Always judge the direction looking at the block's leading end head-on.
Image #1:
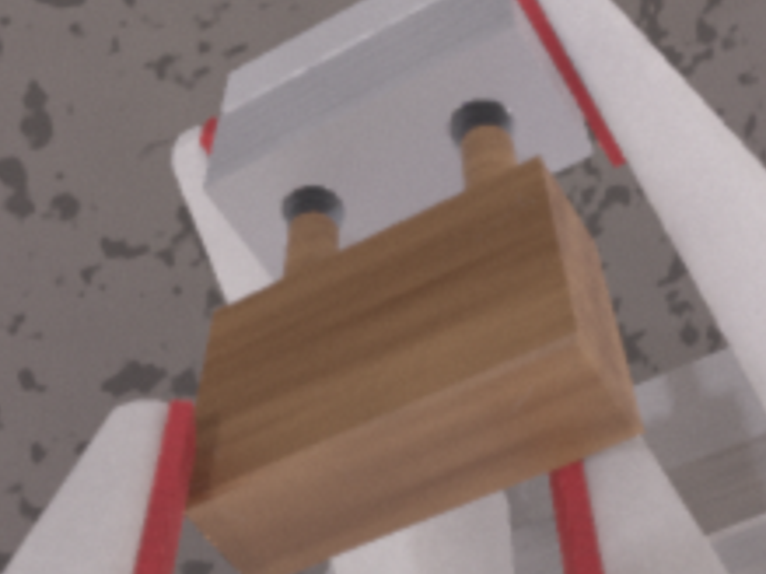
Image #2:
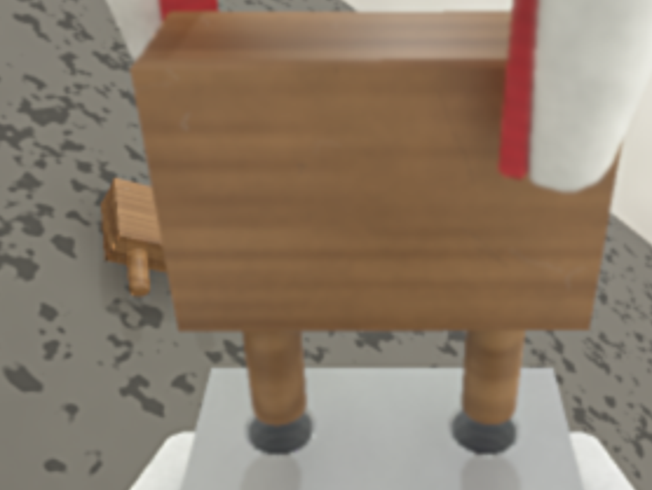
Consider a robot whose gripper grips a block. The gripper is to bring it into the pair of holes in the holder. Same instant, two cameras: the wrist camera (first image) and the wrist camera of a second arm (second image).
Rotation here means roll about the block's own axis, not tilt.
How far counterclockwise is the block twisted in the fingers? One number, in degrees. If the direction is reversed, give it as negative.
-31
